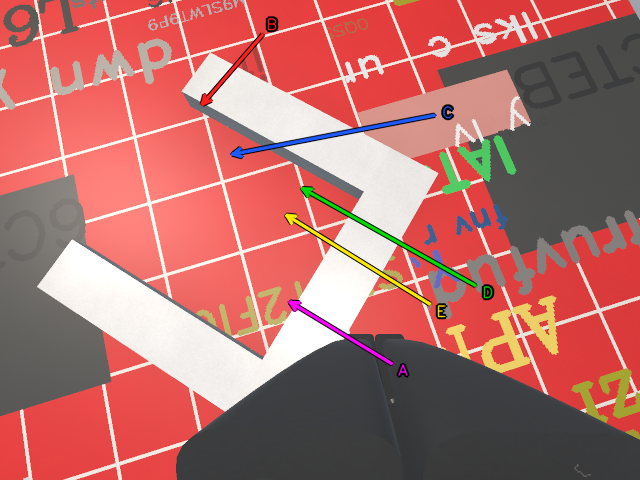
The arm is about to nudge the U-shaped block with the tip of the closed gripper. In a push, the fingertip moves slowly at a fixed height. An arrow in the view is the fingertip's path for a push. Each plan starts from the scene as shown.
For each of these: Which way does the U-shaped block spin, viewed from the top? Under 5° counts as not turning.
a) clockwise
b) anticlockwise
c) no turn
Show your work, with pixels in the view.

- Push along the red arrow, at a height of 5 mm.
Center of mass: (268, 246)
Path: (262, 34) to (202, 103)
Looking along the push, its line passes 73 mm right of the center of mass.
Pushing on the right turns it counterclockwise.
Answer: b

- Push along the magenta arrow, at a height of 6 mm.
Center of mass: (268, 246)
Path: (391, 363) to (290, 302)
Looking along the push, its line passes 16 mm left of the center of mass.
Pushing on the left turns it clockwise.
Answer: a
